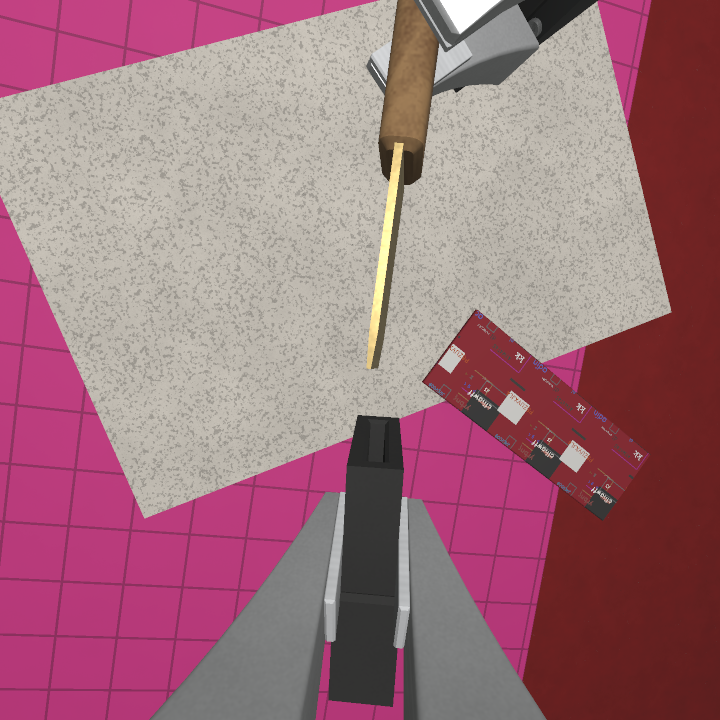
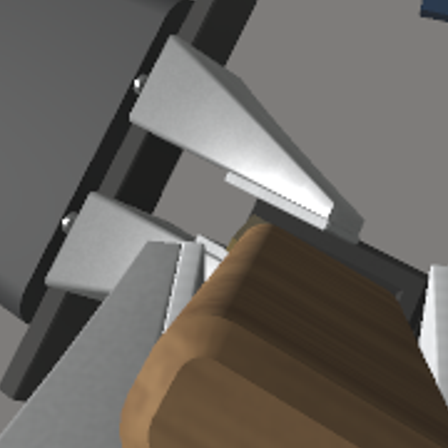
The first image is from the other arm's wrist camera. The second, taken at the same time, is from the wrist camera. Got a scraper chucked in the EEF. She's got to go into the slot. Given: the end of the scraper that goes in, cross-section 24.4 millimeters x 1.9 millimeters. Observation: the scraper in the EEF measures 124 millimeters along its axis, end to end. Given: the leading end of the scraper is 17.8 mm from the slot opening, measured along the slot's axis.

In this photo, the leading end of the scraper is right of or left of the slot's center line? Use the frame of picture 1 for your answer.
left

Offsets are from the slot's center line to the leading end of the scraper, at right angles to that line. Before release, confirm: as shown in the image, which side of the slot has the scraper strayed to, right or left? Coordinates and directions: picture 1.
Left

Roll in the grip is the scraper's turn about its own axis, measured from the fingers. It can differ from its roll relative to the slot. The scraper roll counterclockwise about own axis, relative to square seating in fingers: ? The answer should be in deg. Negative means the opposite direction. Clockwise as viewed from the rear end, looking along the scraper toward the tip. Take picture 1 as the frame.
-24

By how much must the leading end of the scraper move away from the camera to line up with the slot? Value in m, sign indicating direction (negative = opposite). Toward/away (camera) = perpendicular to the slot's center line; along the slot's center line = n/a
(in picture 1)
0.0003

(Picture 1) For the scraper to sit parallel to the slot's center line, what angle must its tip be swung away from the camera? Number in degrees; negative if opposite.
11

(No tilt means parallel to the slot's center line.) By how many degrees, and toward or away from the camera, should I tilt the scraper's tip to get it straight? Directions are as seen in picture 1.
11 degrees, away from the camera.

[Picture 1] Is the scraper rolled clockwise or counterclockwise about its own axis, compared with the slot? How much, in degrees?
clockwise, 4°

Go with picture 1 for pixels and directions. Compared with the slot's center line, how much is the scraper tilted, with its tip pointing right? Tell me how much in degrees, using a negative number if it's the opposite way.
-4

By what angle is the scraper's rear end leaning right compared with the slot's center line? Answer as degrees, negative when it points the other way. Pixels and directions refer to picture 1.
4
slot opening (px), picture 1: (377, 438)
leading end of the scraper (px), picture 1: (373, 368)
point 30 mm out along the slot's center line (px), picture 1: (384, 318)
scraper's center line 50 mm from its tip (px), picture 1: (400, 163)
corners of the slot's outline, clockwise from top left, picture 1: (370, 420), (385, 421), (385, 460), (366, 459)
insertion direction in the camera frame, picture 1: [-0.05, 0.98, 0.19]
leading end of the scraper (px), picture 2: (315, 253)
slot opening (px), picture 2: (326, 269)
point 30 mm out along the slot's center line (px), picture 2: (300, 262)
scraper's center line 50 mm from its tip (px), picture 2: (312, 295)
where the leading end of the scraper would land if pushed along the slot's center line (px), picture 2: (329, 258)
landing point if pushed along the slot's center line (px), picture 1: (368, 437)

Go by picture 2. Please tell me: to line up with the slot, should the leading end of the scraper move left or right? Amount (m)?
left, 0.0006 m
